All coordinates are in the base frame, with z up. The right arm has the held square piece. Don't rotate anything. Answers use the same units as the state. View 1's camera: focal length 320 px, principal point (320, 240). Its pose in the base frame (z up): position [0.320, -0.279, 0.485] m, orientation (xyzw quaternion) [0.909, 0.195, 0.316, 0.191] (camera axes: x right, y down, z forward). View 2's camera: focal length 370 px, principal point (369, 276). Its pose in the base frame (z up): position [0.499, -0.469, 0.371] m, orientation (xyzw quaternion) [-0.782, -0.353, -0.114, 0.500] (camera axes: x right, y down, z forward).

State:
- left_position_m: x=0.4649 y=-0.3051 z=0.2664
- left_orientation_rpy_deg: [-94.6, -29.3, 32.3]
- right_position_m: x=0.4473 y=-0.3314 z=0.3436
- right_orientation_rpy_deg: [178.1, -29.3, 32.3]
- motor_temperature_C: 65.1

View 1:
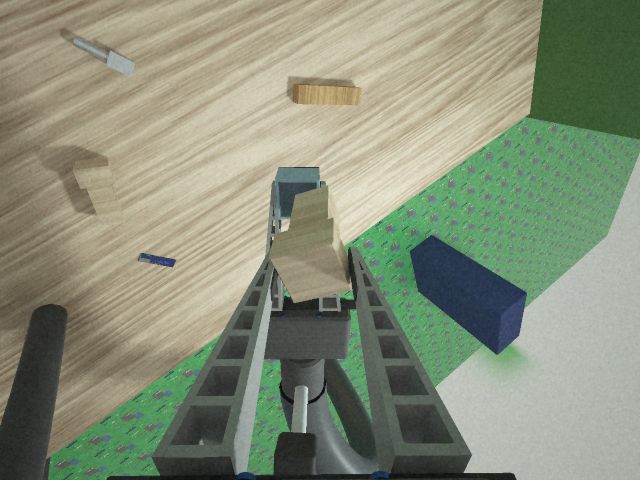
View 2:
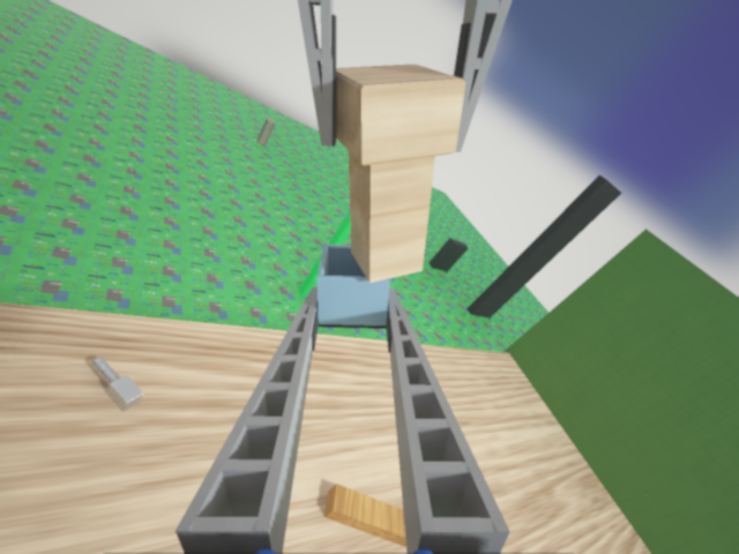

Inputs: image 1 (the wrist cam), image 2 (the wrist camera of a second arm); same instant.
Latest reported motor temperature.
65.1 C
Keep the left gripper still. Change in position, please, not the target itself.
x=0.0000 y=0.0000 z=0.0000
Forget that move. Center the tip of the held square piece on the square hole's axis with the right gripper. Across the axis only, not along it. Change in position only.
x=-0.0125 y=-0.0045 z=-0.0074
